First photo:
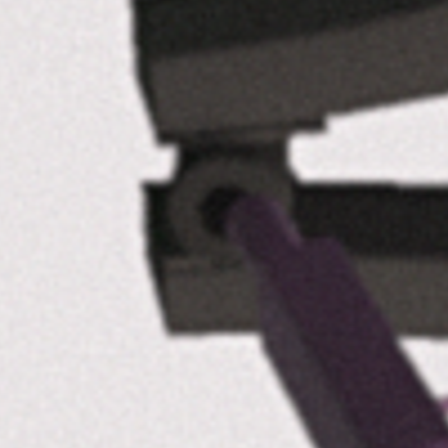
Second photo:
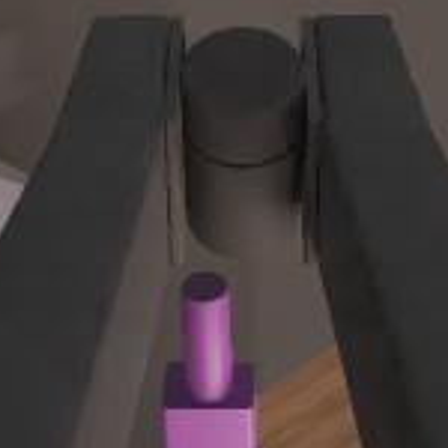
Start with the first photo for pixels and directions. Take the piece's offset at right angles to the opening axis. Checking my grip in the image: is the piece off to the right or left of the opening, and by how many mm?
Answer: Right, 3 mm
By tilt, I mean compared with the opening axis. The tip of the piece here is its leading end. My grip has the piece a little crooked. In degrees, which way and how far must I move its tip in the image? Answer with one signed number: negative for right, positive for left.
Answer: -16°
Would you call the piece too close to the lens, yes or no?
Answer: Yes
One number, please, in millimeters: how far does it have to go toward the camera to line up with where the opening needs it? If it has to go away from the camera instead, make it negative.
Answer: -5 mm
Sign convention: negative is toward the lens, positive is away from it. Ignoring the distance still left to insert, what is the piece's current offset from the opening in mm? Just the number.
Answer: -5
